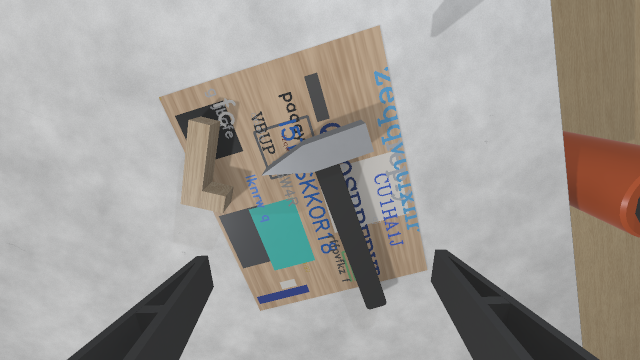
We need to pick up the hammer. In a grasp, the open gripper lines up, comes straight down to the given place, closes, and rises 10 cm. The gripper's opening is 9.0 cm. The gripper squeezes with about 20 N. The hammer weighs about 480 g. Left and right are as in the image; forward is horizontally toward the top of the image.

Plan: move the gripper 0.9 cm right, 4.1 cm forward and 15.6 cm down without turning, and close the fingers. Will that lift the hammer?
No.
